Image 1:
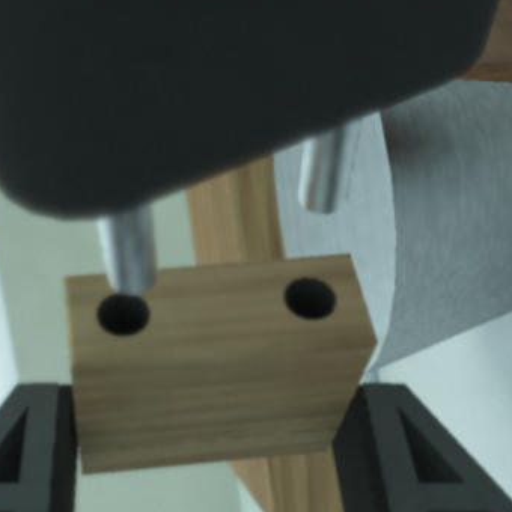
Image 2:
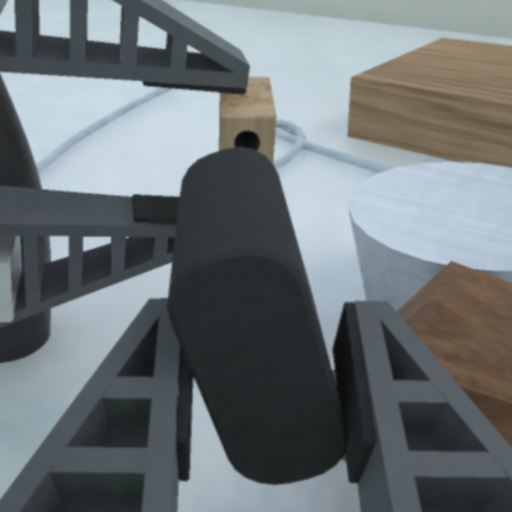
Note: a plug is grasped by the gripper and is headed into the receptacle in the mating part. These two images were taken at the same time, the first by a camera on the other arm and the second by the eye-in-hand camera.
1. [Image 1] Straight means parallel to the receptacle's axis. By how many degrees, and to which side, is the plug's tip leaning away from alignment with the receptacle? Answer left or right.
5 degrees, right
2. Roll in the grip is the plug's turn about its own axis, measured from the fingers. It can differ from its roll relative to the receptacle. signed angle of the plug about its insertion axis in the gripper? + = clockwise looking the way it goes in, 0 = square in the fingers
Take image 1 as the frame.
-18°
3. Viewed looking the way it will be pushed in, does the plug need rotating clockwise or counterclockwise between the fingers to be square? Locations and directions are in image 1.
clockwise
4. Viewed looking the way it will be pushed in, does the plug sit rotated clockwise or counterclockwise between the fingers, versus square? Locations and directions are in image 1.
counterclockwise
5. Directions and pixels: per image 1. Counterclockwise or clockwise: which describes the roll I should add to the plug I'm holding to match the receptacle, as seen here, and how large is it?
Clockwise, 18°.
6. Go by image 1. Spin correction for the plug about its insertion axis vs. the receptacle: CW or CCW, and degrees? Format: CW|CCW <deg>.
CW 18
